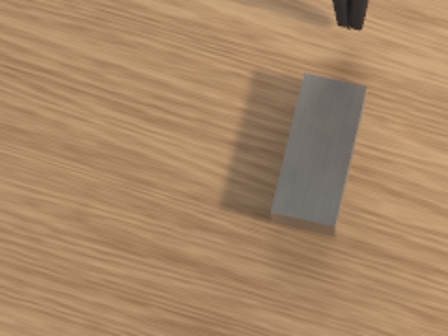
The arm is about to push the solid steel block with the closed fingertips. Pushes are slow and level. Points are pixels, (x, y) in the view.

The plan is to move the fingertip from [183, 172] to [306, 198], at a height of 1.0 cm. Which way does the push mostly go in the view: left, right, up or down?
right

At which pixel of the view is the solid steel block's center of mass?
[319, 155]

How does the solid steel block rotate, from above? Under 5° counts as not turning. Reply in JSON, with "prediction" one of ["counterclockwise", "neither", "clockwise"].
{"prediction": "counterclockwise"}
